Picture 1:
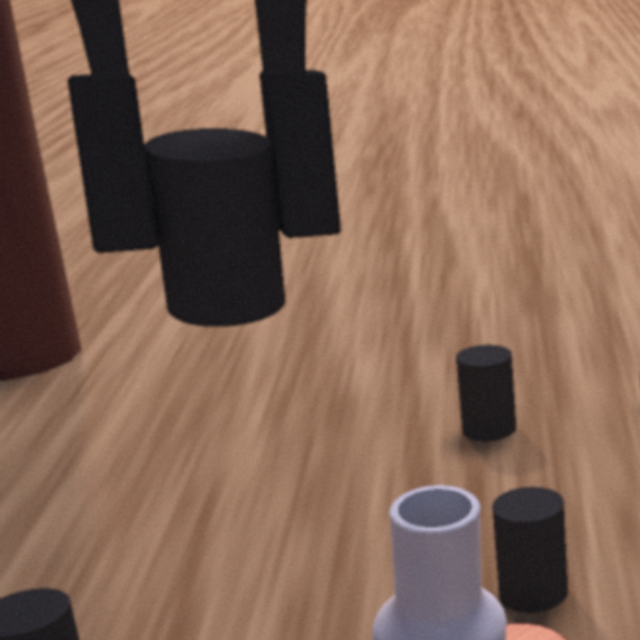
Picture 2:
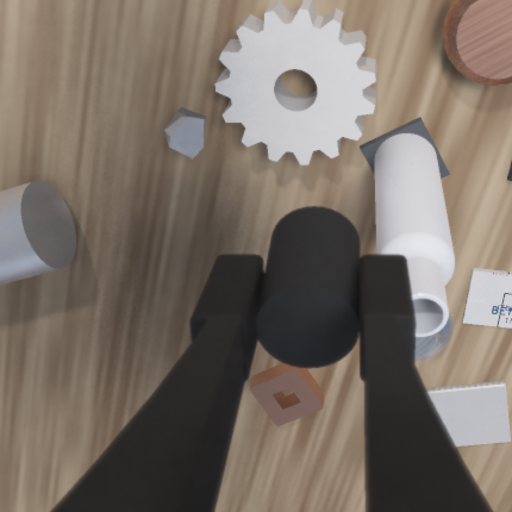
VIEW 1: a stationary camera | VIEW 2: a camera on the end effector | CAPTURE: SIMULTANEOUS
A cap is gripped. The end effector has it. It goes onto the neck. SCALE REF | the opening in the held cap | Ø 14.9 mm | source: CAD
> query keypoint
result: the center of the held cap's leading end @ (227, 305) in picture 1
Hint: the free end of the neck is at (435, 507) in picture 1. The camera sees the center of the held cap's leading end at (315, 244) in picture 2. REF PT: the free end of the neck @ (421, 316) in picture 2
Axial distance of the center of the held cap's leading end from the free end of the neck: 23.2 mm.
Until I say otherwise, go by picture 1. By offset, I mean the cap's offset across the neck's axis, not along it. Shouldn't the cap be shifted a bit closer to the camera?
Yes
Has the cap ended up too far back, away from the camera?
Yes
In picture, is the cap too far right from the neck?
No
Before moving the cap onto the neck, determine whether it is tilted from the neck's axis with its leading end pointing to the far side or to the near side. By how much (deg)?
0 degrees
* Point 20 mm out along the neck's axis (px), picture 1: (430, 397)
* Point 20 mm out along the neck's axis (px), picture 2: (426, 368)
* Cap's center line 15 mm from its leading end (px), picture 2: (311, 286)
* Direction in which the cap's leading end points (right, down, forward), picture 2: [0.01, -0.52, 0.85]
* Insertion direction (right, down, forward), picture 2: [0.00, -0.52, 0.85]
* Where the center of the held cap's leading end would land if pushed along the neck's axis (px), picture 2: (320, 190)
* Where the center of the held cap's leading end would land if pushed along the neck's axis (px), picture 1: (241, 426)
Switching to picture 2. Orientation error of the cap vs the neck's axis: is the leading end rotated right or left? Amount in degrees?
0 degrees
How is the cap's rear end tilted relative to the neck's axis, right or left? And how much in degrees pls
0 degrees
